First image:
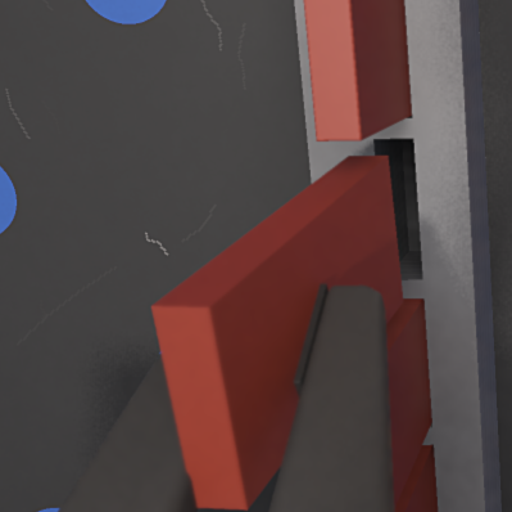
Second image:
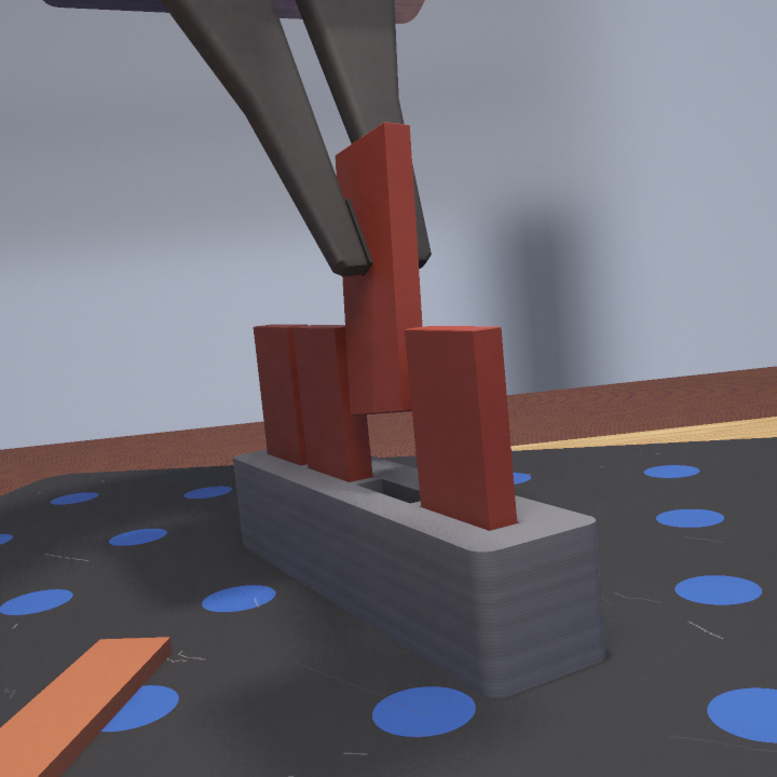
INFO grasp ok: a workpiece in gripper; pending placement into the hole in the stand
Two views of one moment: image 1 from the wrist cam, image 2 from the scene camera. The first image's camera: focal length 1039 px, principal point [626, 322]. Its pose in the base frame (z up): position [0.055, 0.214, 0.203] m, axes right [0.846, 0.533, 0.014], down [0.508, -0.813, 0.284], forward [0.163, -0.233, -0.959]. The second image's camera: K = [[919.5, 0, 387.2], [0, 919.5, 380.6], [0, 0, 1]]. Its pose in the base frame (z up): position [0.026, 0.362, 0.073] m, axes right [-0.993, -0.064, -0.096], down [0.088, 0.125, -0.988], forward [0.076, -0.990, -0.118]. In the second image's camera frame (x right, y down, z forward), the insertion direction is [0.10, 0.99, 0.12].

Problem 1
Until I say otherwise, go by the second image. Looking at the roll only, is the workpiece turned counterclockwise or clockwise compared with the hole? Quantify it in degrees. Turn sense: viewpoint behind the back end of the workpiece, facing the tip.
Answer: 0 degrees
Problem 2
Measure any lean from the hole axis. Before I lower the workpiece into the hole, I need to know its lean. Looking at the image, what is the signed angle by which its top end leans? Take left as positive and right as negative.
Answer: -2°
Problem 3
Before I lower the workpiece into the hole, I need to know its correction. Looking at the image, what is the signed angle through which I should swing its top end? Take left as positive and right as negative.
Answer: 2°
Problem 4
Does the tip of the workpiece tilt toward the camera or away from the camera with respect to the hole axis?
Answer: toward
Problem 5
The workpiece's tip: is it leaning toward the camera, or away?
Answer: toward
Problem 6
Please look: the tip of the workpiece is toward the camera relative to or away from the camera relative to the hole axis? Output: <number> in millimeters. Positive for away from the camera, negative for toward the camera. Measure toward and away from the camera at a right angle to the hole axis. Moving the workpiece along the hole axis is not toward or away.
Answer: -0.1
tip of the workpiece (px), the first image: [377, 230]
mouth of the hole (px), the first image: [398, 210]
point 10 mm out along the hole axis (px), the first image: [386, 221]
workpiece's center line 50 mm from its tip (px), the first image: [239, 372]
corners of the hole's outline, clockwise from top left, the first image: [373, 138], [413, 138], [423, 279], [384, 280]
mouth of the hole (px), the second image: [395, 490]
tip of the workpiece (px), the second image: [387, 412]
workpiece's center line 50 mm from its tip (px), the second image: [373, 182]
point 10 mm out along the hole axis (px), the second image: [390, 445]
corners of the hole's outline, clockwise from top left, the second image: [355, 484], [381, 478], [438, 496], [410, 503]
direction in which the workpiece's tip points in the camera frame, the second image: [0.06, 1.00, -0.04]
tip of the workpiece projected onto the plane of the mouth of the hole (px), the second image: [395, 490]
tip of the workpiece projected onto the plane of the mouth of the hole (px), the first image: [398, 210]
